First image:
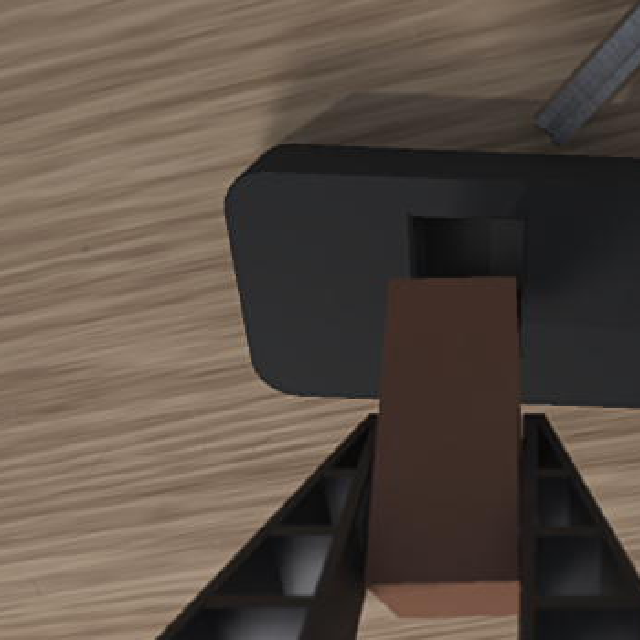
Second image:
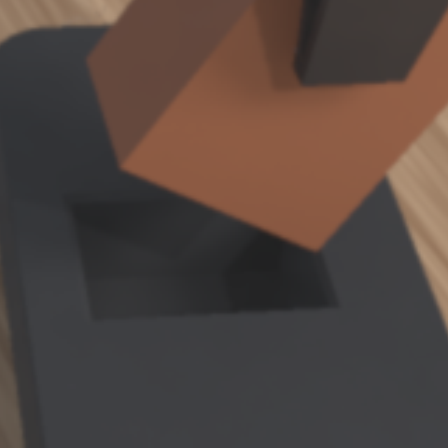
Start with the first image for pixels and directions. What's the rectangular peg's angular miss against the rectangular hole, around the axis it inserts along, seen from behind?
3 degrees counterclockwise
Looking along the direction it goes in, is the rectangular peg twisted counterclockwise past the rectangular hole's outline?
Yes.
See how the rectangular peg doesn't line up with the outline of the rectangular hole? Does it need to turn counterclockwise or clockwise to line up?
clockwise
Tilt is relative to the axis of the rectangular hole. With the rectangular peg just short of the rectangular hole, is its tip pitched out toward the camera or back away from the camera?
Out toward the camera
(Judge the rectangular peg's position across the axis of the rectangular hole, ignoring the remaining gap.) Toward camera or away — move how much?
1 mm away from the camera.
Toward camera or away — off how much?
1 mm toward the camera.
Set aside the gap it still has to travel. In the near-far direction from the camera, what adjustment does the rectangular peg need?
Move it farther from the camera.
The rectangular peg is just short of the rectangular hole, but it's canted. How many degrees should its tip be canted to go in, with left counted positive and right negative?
-8°
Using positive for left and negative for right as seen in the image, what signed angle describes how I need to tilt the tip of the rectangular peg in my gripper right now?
-8°
